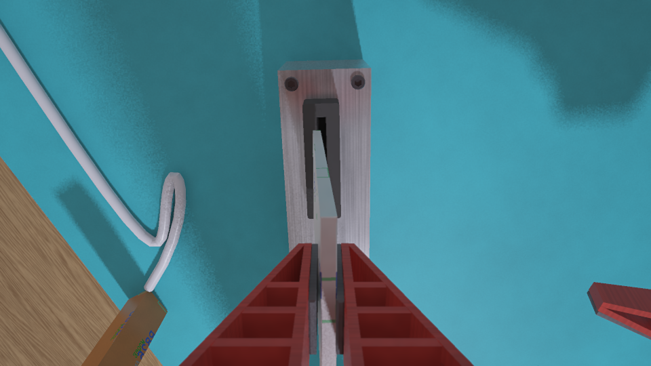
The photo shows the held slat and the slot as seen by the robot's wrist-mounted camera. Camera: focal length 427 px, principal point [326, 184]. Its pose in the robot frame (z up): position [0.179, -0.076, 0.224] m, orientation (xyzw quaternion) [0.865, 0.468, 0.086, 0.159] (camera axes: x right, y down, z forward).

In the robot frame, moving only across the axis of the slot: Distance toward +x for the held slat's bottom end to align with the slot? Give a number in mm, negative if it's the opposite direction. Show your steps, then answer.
Move to the right ≈ 2.0 mm, along [0.59, 0.81, 0.00]
Move further from the camera ≈ -3.2 mm, along [0.81, -0.59, 0.00]
x: 2.0 × 0.59 + -3.2 × 0.81 = -1.4 mm
Final answer: -1.4
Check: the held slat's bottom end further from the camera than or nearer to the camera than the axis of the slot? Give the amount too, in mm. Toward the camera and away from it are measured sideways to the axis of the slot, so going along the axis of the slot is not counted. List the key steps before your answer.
Leading end at [317, 178], slot at [322, 163]
Gap along the axis ≈ 8.6 mm
Pushed straight in, it lands at [317, 171]
Its miss has a component of 7.4 px further from the camera
Scale that way ≈ 2.27 px/mm
Offset = 7.4 / 2.27 = 3.3 mm
Final answer: 3.3 mm further
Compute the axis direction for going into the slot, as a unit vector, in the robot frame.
[0.00, 0.00, -1.00]
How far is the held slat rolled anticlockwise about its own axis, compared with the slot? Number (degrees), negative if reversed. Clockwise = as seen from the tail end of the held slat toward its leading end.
-1
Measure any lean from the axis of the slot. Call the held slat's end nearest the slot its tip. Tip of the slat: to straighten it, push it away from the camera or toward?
Toward
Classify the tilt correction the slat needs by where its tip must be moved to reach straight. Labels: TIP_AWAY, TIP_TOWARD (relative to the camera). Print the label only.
TIP_TOWARD
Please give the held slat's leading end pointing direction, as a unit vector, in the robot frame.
[0.05, -0.08, -1.00]
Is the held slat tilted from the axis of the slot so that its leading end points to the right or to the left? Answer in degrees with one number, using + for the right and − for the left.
-2
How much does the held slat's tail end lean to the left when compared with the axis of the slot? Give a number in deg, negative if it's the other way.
-2
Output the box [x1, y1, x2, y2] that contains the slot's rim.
[316, 117, 328, 207]
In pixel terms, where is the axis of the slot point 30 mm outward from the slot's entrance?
[321, 190]
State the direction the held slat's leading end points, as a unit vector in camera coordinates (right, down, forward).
[-0.04, -0.28, 0.96]
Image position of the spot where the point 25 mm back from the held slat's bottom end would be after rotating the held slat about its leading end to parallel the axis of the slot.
[315, 202]
